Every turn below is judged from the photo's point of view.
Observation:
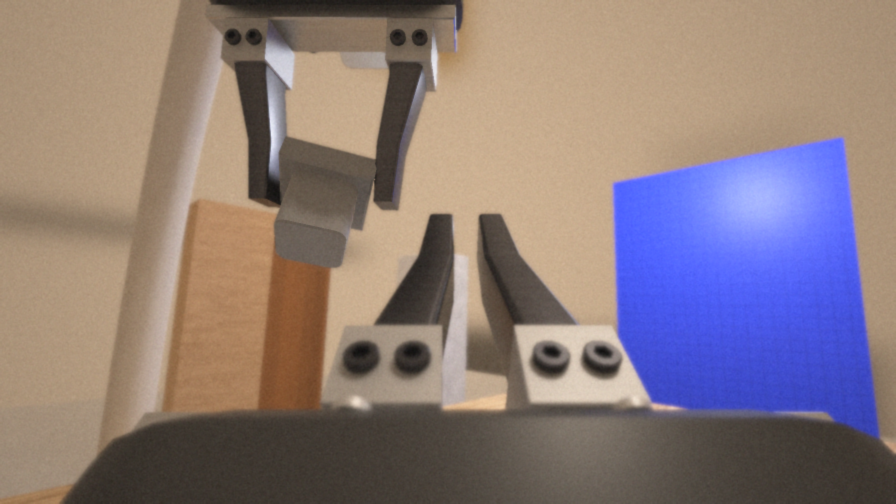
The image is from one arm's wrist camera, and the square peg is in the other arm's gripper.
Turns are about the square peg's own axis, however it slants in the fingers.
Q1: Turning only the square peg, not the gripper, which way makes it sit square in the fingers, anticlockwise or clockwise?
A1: anticlockwise
